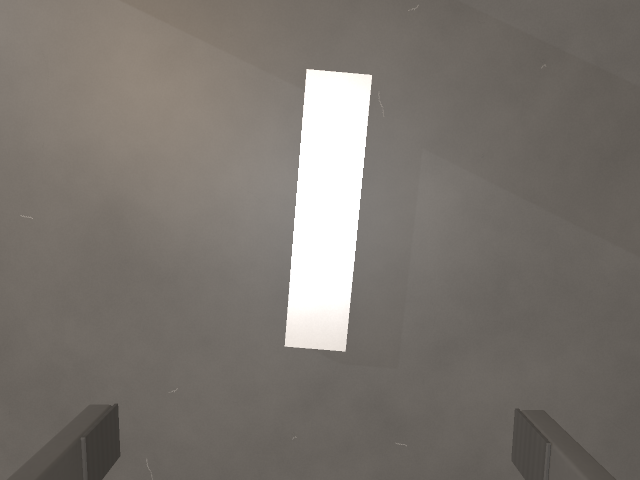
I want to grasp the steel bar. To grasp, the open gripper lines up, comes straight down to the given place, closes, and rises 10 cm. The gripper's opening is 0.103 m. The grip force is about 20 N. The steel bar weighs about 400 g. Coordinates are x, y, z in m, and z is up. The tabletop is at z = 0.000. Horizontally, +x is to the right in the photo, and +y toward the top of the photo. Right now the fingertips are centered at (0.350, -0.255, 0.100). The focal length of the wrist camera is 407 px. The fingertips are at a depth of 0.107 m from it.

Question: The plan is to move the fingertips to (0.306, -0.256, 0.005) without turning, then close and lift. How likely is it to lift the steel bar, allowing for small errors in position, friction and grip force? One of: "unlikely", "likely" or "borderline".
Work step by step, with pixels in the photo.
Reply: Open fingertips: (125, 321) and (333, 324)
Their height above the table: 0.005 m
Way in: a finger hits the steel bar at (336, 315).
Answer: unlikely

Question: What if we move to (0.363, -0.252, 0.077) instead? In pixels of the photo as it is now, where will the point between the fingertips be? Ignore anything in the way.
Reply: (360, 382)

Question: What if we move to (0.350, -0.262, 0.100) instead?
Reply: (316, 456)

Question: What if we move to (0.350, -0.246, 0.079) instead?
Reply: (316, 367)

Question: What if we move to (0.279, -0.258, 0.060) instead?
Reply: (122, 376)
